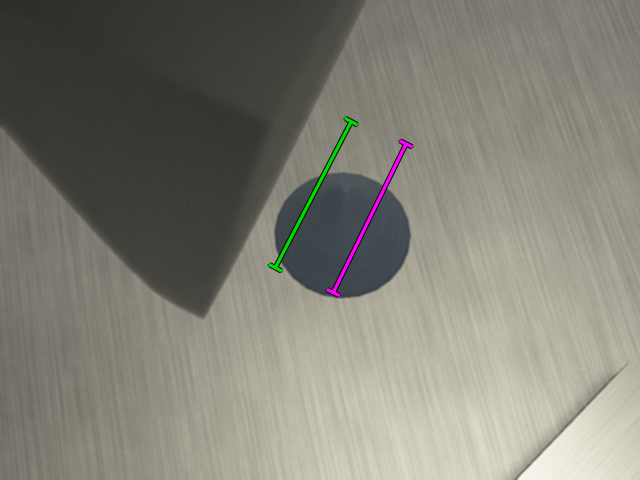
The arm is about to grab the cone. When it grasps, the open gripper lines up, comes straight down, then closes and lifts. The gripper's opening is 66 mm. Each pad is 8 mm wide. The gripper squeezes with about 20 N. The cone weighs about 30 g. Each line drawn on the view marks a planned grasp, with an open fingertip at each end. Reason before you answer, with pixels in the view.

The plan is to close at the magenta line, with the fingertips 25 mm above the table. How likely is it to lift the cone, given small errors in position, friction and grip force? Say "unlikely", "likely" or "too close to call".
Open fingertips: (333, 292) and (406, 143)
Way in: clear.
The fingers overlap it by 9 mm from their tips.
They meet a corner or a slope.
That's too steep for friction to hold.
Answer: unlikely
